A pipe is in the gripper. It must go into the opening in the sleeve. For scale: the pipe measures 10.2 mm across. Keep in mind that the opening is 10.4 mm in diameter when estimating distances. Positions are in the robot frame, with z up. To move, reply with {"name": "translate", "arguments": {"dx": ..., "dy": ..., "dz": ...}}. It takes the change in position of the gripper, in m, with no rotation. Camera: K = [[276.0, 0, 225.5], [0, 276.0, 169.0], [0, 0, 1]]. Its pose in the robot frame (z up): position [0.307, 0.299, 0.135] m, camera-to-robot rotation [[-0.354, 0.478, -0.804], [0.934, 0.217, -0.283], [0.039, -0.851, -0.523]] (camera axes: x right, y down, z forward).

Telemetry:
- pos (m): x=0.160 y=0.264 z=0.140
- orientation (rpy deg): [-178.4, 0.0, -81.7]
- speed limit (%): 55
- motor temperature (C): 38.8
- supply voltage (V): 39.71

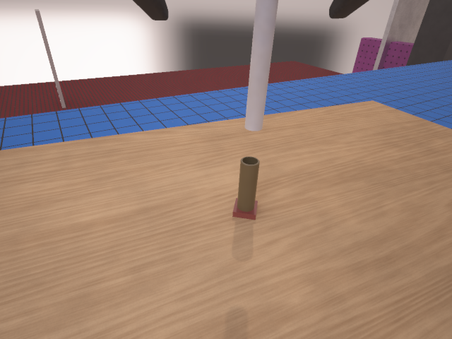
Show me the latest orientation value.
[-178.4, 0.0, -81.7]
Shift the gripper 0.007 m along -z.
{"name": "translate", "arguments": {"dx": 0.000, "dy": 0.000, "dz": -0.007}}
